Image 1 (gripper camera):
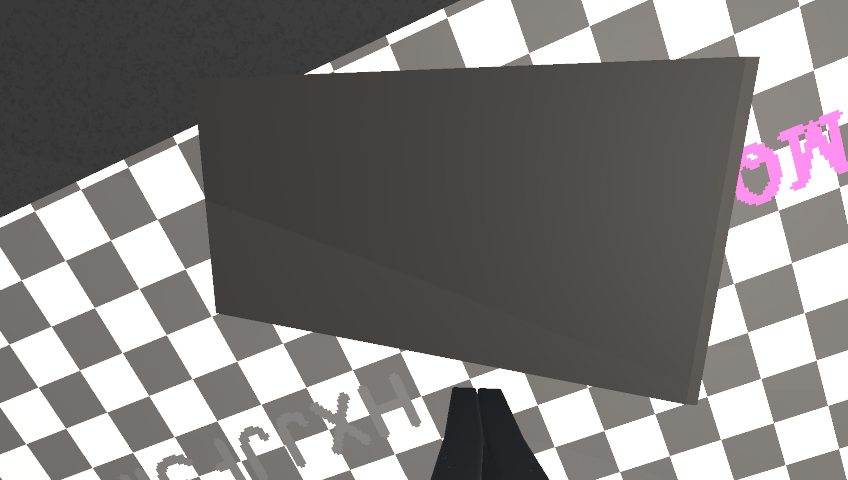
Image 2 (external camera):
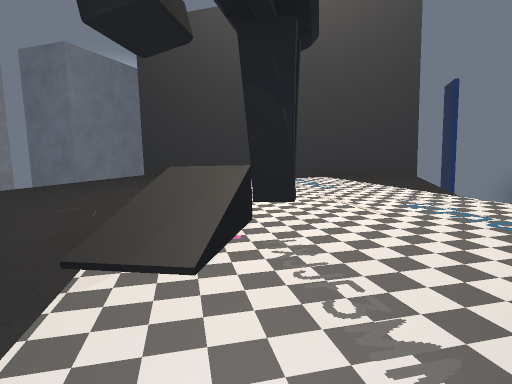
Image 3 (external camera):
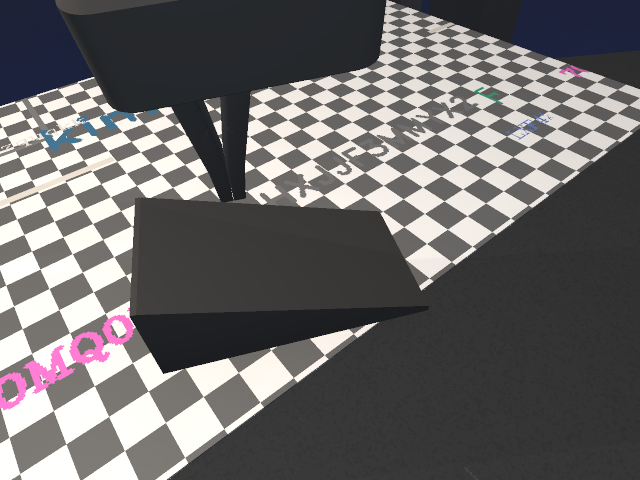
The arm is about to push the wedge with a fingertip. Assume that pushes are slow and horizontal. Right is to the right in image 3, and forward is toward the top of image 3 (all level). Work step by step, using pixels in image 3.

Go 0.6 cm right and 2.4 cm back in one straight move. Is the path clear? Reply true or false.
Path of the gripper's tip: (230, 185) to (236, 221)
Height above the table: 1.8 cm to 1.8 cm
After 1.0 cm, a finger hits the wedge at (217, 202).
Answer: false
